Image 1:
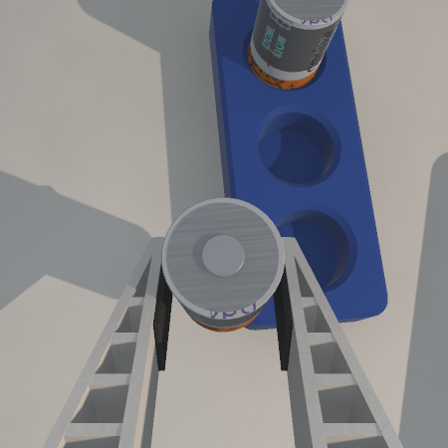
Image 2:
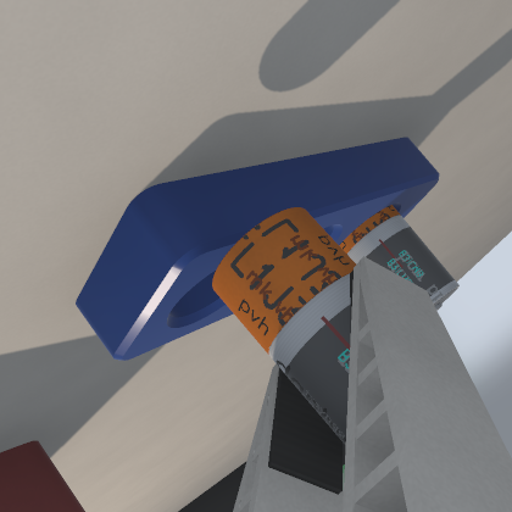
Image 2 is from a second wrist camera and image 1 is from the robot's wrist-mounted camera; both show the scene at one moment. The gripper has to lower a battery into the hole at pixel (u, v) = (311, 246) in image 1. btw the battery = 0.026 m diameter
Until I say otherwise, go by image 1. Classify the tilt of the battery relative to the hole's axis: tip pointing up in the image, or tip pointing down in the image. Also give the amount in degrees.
up, 1.2 deg
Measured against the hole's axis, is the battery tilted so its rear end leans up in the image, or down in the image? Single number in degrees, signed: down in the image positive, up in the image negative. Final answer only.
+1.2
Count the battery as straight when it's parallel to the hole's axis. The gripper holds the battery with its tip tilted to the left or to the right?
The tip is tilted to the right.
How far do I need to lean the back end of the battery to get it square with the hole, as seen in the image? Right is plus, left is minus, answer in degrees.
5.1°
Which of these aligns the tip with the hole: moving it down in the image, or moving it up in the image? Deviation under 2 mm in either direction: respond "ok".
up
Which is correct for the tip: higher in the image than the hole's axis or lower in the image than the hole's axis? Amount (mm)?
lower, 15.1 mm
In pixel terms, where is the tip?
[223, 288]
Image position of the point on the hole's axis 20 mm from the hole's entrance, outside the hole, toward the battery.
[328, 231]
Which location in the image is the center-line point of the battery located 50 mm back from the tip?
[223, 256]
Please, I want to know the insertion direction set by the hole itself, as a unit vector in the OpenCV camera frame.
[-0.09, 0.26, 0.96]
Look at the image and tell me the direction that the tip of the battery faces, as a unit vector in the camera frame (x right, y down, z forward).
[0.00, 0.24, 0.97]
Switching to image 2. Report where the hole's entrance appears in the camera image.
[218, 290]
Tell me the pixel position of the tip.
[260, 250]
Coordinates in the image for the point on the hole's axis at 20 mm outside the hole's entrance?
[263, 351]
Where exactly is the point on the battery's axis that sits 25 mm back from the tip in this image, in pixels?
[337, 336]
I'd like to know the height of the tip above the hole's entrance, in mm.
7.4 mm
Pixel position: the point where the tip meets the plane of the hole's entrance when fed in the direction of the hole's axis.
[240, 224]
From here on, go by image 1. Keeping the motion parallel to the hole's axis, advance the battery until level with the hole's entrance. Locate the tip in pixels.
[220, 291]
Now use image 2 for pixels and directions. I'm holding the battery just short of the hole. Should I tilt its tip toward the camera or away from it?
Toward the camera.
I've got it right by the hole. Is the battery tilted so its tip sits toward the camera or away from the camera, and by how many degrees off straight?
Tip away from the camera, 4.1°
